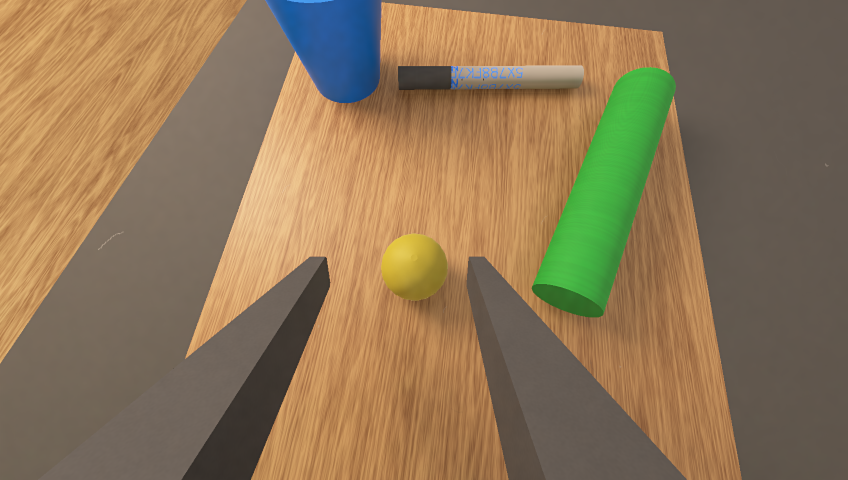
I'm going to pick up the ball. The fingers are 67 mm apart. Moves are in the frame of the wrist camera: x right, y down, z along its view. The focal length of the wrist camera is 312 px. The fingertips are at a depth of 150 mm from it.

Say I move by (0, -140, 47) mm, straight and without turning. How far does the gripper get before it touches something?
About 133 mm

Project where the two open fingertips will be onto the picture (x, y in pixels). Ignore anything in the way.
(351, 41) and (456, 43)

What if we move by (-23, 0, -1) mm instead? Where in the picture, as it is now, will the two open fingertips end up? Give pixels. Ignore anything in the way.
(279, 270) and (419, 270)

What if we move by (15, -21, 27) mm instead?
(369, 229) and (487, 229)
